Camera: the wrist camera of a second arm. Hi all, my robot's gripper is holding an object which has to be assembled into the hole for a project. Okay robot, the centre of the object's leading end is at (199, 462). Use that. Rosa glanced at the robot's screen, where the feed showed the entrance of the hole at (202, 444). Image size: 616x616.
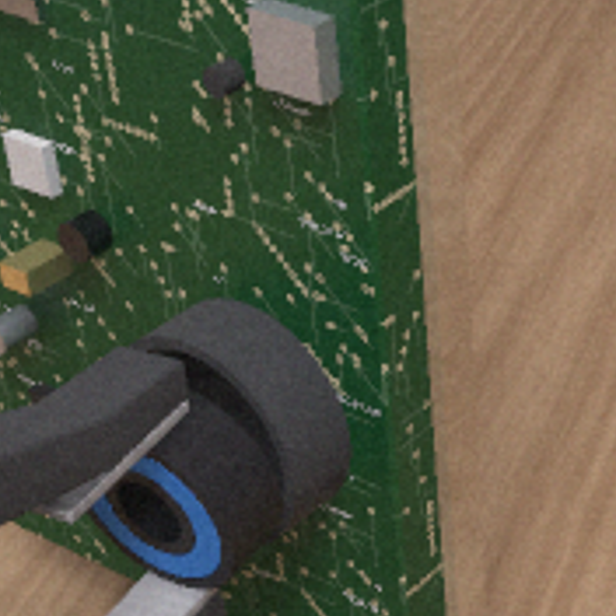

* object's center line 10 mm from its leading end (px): (156, 505)
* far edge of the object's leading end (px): (157, 490)
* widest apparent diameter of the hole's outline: 203 px
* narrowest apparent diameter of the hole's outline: 112 px
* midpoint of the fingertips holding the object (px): (174, 487)
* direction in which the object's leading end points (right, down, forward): [0.48, -0.65, 0.59]
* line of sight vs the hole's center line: 56°
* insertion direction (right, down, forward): [0.54, -0.53, 0.65]
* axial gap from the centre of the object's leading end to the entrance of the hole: 4 mm
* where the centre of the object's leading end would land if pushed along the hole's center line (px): (217, 449)

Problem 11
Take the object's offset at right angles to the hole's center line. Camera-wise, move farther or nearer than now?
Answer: Farther

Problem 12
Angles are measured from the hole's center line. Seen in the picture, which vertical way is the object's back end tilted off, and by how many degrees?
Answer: Down, 9°
